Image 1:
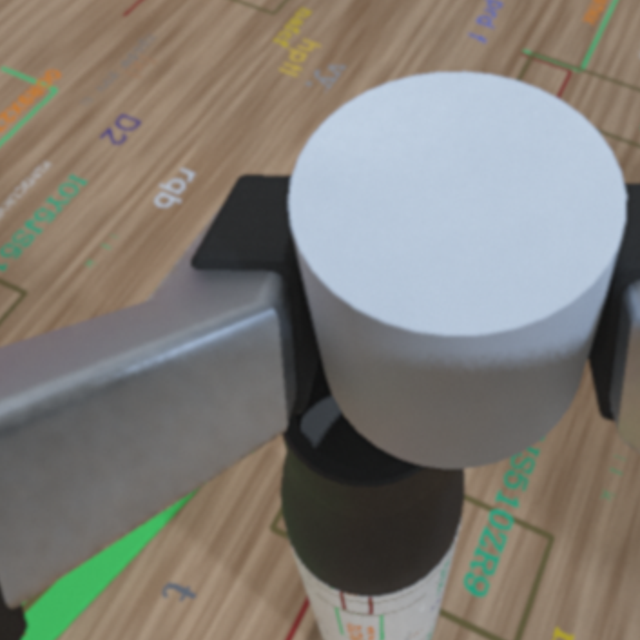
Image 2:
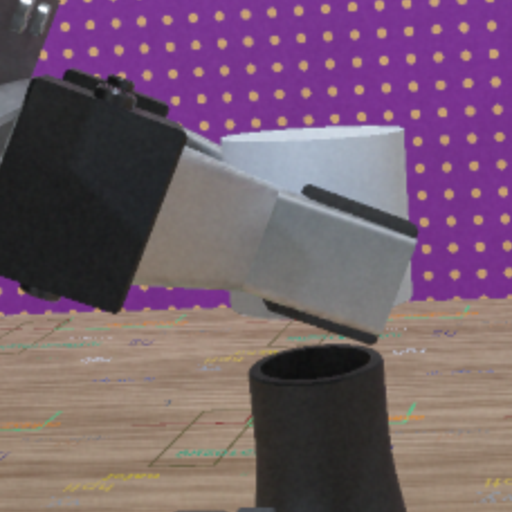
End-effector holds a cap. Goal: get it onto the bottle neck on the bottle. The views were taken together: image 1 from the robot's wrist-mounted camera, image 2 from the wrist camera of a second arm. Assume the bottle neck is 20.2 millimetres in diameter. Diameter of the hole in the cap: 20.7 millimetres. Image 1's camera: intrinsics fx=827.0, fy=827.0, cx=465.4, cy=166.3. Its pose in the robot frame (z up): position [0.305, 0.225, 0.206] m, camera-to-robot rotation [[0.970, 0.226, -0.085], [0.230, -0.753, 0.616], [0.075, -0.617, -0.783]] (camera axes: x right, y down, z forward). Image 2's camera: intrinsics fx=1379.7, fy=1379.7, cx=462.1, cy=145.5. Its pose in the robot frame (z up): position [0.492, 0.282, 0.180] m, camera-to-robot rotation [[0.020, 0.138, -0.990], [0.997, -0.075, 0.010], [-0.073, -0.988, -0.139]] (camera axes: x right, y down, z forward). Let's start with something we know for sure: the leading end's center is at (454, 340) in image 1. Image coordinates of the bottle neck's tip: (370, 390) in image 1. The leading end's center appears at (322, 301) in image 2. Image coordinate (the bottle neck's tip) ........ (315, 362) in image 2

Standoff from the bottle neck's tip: 11.2 mm
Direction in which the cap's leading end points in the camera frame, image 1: [-0.02, 0.65, 0.76]
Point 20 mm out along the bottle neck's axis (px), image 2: (303, 231)
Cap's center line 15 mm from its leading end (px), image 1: (456, 253)
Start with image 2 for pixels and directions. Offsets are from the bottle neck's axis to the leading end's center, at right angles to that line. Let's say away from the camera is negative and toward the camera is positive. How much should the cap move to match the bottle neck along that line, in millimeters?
-8.3 mm
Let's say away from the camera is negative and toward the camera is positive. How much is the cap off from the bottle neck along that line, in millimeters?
+8.3 mm
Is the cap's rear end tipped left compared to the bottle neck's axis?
No
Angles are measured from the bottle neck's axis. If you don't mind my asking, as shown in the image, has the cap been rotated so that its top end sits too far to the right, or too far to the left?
Its top end sits 2° too far to the right.
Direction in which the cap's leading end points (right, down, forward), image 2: [0.05, 1.00, 0.08]
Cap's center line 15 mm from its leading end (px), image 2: (316, 197)
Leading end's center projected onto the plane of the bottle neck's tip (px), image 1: (448, 386)
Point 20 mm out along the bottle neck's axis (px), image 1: (366, 299)
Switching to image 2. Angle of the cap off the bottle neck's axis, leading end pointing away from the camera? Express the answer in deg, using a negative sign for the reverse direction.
-3
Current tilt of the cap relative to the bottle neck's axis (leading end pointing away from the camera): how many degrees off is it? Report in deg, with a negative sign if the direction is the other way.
-3
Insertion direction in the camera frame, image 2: [0.07, 0.99, 0.14]
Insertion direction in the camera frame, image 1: [-0.07, 0.62, 0.78]
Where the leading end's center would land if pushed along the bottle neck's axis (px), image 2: (329, 377)
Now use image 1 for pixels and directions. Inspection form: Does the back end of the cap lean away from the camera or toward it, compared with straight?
The back end leans 2° away from the camera.
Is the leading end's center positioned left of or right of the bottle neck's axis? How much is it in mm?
8.4 mm right
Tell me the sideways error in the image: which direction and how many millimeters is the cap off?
Right, 8.4 mm
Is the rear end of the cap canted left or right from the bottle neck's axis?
Left
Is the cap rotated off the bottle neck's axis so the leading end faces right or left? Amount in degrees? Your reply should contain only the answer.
3 deg right
